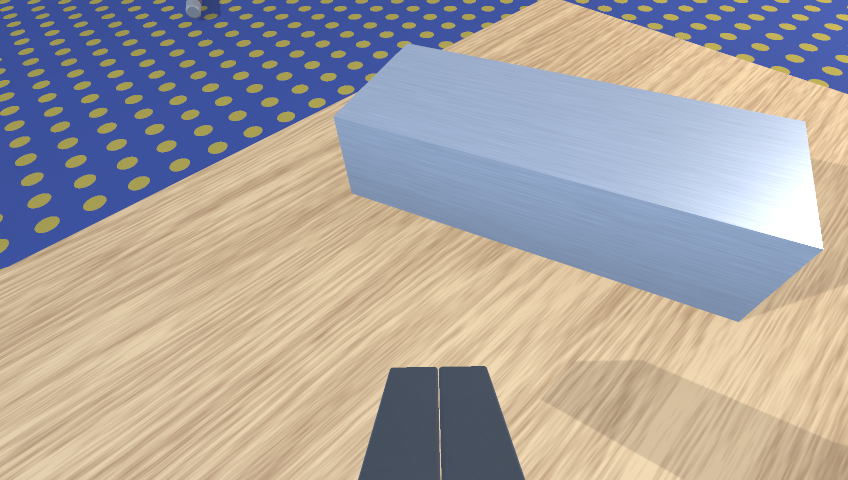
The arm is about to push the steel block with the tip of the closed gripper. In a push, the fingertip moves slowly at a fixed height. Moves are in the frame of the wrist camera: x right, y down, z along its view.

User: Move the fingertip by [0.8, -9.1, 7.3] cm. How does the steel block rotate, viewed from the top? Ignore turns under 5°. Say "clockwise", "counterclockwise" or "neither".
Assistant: clockwise
